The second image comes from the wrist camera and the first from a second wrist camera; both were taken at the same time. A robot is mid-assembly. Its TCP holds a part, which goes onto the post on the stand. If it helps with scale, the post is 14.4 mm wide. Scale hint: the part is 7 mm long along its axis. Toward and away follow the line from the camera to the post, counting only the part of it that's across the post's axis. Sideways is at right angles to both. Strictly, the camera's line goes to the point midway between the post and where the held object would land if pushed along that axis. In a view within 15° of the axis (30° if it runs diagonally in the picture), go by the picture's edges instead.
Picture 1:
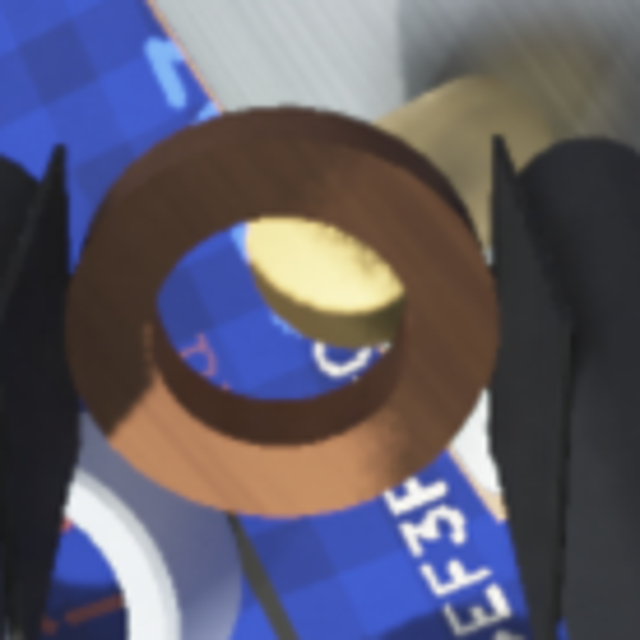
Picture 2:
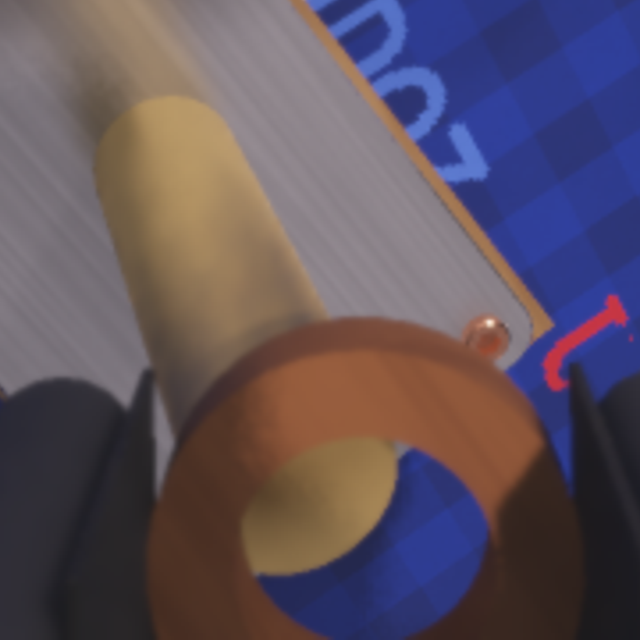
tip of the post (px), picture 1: (347, 249)
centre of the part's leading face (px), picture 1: (281, 293)
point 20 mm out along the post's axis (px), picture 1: (262, 312)
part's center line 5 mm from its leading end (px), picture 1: (281, 326)
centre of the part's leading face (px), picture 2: (364, 520)
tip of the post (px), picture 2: (297, 480)
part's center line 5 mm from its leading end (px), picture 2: (364, 556)
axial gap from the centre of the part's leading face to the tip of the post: 7 mm
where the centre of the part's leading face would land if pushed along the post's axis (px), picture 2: (332, 452)
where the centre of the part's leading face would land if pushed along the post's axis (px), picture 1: (312, 271)
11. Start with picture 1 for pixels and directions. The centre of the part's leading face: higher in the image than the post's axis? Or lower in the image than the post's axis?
lower
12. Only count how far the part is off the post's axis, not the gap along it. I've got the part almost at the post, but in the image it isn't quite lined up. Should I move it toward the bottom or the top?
top
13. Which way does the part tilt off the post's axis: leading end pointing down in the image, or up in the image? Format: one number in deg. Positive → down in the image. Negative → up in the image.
-12
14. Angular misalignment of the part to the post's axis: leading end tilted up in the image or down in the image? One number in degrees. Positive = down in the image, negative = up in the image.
-12
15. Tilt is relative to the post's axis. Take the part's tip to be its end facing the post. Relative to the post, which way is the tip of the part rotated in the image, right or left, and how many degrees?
Left, 16 degrees
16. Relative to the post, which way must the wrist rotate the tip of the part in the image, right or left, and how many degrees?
Right, 16 degrees
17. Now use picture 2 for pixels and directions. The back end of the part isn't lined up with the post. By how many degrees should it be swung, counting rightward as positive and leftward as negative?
+11°
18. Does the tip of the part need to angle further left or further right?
Further left
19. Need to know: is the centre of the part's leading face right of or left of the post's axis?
right
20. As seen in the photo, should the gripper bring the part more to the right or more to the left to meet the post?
It should bring it more to the left.
